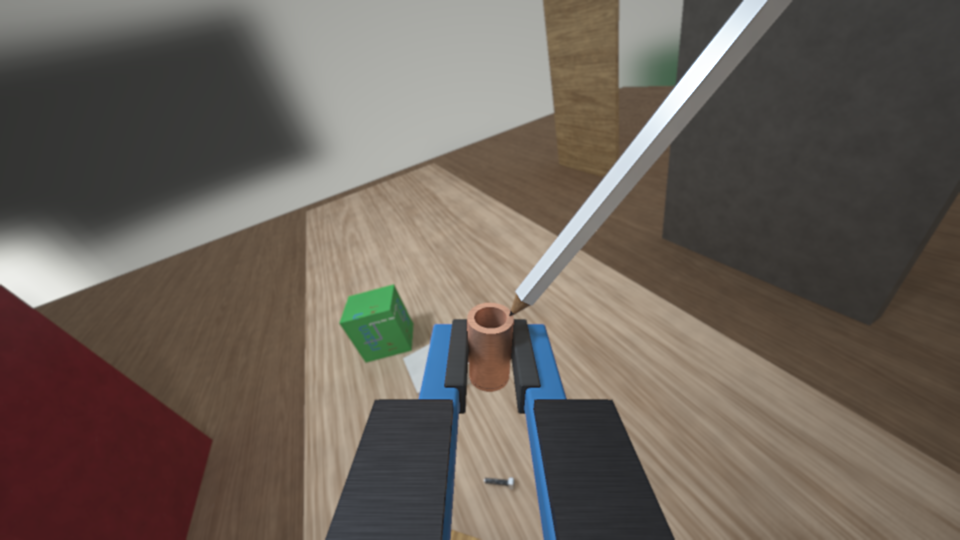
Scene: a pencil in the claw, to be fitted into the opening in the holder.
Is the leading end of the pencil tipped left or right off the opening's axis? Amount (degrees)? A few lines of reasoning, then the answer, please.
Leading end at (510, 315)
50 mm back along its center line: (603, 201)
If it were straight, that would be at (518, 177)
The difference has a component of 88.1 px right
At about 3.64 px/mm, that's 88.1 / 3.64 = 24.2 mm
Its rear end leans asin(24.2 / 50) = 29° that way, so its leading end points left
=> left, 29 deg
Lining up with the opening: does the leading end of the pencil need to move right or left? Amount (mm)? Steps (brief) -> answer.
Leading end at (510, 315), opening at (490, 317)
Gap along the axis ≈ 0.7 mm
Pushed straight in, it lands at (509, 317)
Its miss has a component of 19.4 px right
Scale that way ≈ 2.79 px/mm
Offset = 19.4 / 2.79 = 7.0 mm
=> left, 7.0 mm
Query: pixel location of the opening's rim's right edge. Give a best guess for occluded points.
(506, 318)
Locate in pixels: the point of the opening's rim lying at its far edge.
(491, 306)
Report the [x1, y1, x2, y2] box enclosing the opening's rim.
[474, 306, 506, 328]
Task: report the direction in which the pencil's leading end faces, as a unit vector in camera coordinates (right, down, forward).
[-0.48, 0.71, 0.51]
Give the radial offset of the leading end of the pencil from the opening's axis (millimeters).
7.0 mm
